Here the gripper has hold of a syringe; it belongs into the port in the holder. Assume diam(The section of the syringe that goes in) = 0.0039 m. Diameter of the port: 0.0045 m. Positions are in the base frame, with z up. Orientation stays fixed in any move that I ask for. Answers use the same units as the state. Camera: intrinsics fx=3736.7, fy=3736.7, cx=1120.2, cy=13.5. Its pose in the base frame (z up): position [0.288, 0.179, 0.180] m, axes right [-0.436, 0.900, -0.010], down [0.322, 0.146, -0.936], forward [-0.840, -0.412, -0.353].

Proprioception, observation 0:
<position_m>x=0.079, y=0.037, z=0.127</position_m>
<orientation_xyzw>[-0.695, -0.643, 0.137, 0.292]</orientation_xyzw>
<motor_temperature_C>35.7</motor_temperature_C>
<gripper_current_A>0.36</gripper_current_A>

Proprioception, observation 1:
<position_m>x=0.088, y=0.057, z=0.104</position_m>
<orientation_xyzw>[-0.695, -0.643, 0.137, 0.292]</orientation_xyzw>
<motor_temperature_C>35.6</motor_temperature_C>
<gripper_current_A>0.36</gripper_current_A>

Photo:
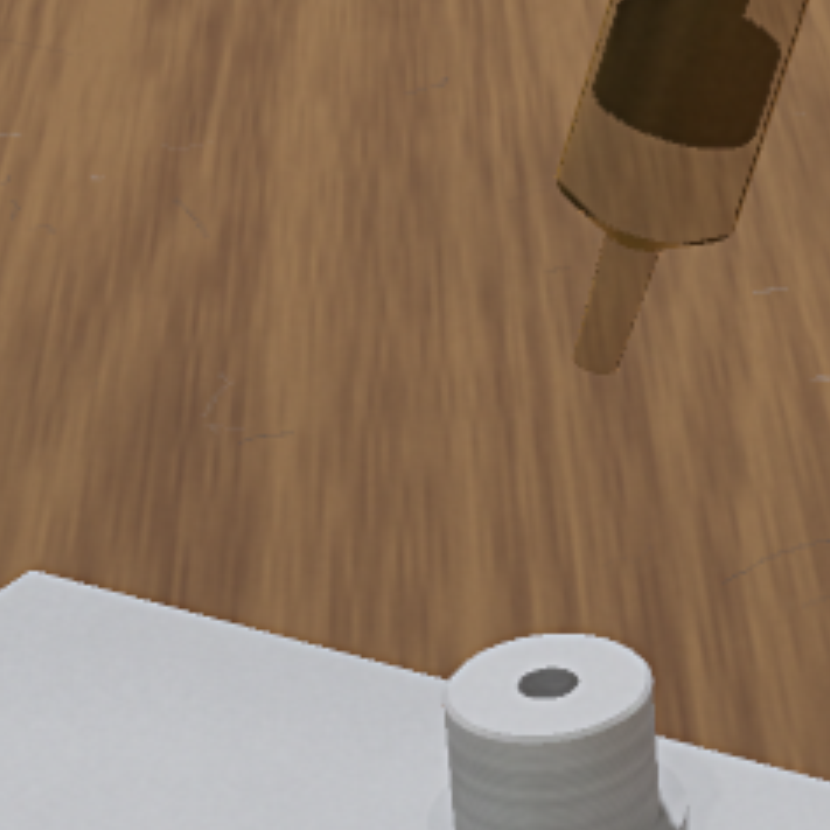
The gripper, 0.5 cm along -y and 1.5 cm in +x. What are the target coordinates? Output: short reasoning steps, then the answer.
Now at x=0.088, y=0.057, z=0.104
Move by x=0.015, y=-0.005, z=0.000
x: 0.088 + 0.015 = 0.103
y: 0.057 - 0.005 = 0.052
z: 0.104 + 0.000 = 0.104
Final answer: x=0.103, y=0.052, z=0.104
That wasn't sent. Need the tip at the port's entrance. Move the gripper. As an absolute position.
x=0.085, y=0.049, z=0.075
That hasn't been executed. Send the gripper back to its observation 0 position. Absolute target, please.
x=0.079, y=0.037, z=0.127
